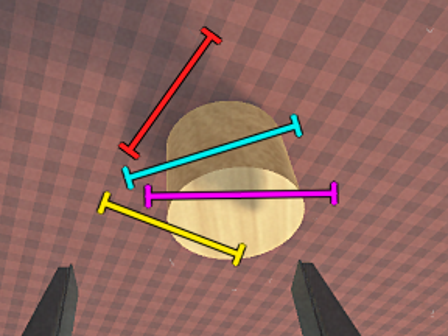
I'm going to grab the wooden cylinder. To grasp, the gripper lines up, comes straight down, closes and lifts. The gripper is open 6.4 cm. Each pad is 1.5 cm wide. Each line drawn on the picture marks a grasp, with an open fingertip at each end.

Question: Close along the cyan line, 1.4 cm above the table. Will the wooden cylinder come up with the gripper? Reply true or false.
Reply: true
